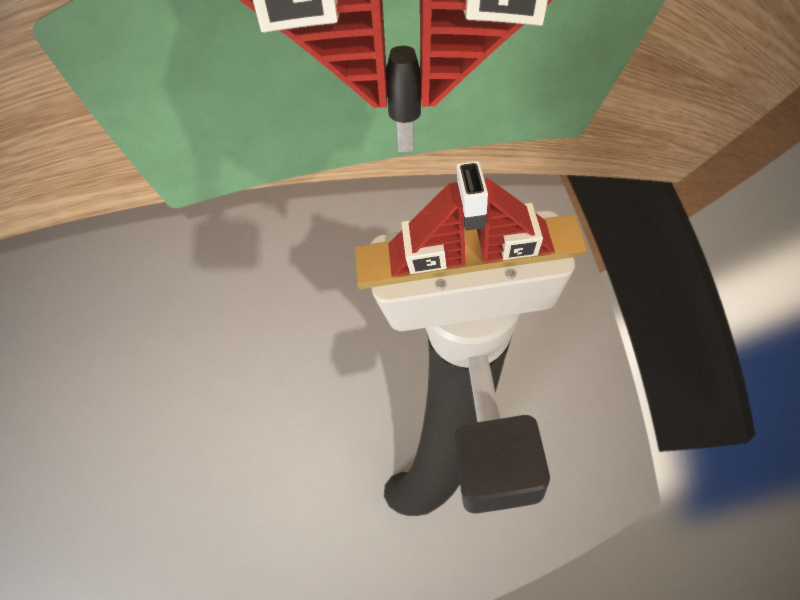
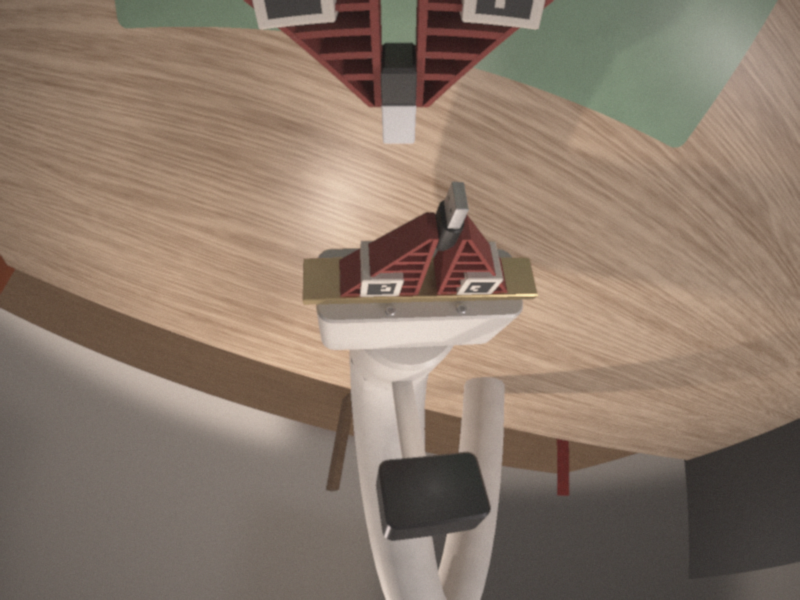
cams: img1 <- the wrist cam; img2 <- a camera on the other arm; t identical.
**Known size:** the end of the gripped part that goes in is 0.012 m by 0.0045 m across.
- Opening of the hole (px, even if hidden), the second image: (398,126)
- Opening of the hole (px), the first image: (471,178)
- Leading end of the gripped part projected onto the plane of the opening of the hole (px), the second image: (471,132)
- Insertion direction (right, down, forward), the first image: [0.16, 0.35, 0.92]
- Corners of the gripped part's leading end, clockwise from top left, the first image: (397,127), (411,127), (413,152), (398,152)

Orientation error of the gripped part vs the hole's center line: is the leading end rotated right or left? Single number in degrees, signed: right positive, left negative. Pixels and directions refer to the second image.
8

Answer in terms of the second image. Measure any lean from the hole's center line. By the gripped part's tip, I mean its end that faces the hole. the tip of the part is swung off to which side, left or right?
right
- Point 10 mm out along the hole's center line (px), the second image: (398,151)
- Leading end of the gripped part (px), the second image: (460,195)

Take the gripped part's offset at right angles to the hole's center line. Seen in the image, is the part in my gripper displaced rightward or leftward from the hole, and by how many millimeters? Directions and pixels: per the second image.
Rightward, 20.8 mm

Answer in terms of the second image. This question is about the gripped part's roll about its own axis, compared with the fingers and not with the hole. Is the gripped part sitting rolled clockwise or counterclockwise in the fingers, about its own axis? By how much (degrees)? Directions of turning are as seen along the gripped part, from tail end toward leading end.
Counterclockwise, 1°
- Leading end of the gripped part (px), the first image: (405,139)
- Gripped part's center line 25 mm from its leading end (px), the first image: (403,70)
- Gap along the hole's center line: 27.4 mm
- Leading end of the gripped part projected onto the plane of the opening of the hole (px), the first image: (416,191)
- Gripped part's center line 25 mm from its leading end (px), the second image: (443,233)

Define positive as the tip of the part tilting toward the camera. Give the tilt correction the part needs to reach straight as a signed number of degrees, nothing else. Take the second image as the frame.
-4

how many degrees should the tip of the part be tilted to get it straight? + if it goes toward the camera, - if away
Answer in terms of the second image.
-4°
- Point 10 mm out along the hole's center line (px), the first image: (471,160)
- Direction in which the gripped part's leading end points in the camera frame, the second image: [0.13, -0.36, -0.92]
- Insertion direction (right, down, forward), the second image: [0.00, -0.44, -0.90]
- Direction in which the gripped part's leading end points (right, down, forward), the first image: [0.03, 0.44, 0.90]

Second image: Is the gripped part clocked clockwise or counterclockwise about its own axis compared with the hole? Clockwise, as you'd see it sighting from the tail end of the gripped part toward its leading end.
Clockwise

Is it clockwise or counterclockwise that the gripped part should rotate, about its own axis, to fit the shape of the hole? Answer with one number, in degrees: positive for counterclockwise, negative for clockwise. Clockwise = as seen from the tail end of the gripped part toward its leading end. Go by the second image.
4

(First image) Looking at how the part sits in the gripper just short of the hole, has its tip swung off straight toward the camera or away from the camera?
Its tip has swung 5° toward the camera.

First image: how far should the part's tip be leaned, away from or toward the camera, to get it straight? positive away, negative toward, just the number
+5°

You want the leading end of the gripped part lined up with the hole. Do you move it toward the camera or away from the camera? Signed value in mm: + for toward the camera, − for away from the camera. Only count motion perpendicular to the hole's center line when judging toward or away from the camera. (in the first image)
-3.8

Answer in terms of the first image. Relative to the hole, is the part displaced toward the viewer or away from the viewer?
Toward the viewer
